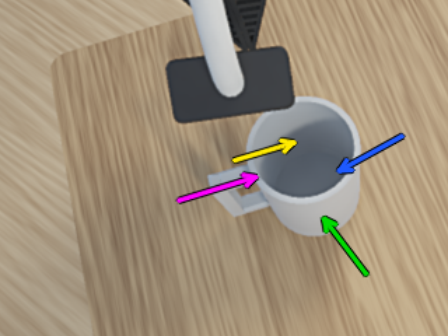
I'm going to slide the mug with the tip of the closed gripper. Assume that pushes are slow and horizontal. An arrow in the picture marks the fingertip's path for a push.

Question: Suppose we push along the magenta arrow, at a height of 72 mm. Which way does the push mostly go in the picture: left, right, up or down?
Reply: right

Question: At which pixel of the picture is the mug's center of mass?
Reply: [301, 177]

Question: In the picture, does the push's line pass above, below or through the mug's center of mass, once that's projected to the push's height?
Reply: Through it

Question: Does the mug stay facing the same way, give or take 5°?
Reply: Yes.
